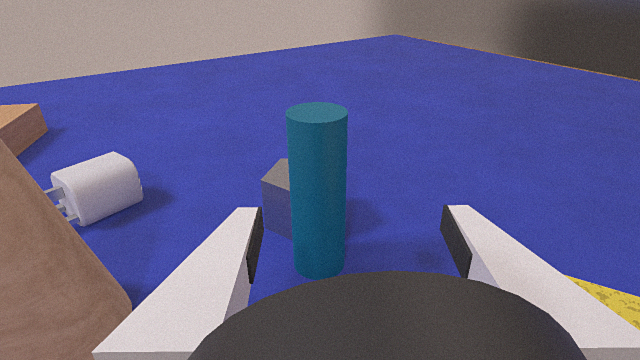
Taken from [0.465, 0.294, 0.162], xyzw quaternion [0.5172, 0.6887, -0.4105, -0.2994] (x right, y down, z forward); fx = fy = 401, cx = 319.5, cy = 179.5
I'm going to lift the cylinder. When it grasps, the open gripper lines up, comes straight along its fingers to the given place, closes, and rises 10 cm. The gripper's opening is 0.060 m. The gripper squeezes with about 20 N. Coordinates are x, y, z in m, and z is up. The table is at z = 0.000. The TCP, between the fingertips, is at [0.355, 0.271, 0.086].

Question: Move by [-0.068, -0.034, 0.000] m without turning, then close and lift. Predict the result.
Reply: It's held firmly, and lifts cleanly.

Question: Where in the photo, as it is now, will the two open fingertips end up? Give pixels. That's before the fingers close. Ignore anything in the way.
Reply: [255, 134] and [375, 133]

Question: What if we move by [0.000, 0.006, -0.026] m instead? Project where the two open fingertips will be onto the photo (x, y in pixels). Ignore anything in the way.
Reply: [283, 279] and [448, 278]

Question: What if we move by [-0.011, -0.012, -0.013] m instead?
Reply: [249, 226] and [406, 224]

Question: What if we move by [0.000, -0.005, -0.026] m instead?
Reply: [255, 273] and [416, 272]

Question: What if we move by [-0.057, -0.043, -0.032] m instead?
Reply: [237, 196] and [352, 195]

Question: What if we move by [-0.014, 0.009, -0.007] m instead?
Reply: [303, 217] and [466, 215]

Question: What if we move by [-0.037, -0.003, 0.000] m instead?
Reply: [293, 168] and [437, 167]

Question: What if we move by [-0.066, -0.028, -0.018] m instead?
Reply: [268, 169] and [385, 167]
